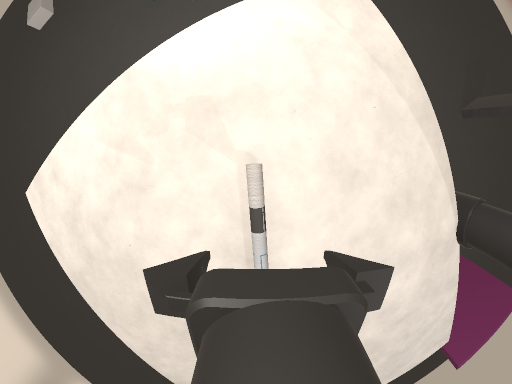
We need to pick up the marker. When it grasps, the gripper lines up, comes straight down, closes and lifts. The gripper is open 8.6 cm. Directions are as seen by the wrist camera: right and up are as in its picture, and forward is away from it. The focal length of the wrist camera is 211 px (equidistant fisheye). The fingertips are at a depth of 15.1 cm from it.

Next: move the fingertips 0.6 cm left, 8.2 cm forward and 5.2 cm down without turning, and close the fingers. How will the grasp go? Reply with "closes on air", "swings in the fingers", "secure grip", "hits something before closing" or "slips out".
secure grip

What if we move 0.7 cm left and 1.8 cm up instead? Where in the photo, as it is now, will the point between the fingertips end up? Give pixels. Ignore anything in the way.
(258, 231)

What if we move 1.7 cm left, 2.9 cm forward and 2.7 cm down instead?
(246, 274)

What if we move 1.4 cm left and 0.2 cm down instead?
(249, 258)

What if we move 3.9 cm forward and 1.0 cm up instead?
(265, 232)
